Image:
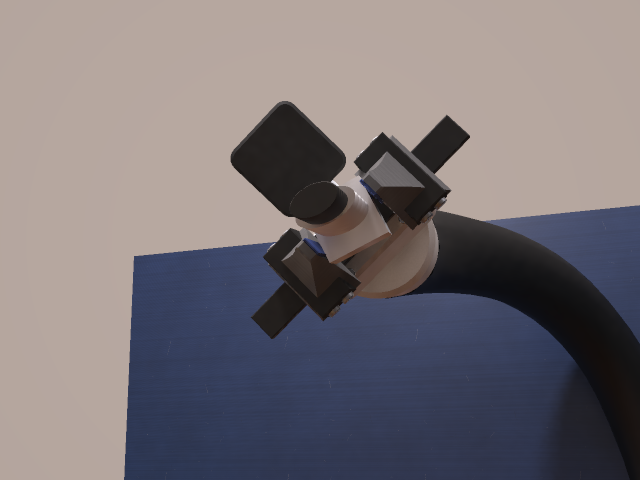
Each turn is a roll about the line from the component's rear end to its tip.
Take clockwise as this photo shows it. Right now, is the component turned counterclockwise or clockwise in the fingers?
Clockwise
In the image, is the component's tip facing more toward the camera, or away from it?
Toward
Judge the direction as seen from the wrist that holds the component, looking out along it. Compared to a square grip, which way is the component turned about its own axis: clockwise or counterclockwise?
Counterclockwise
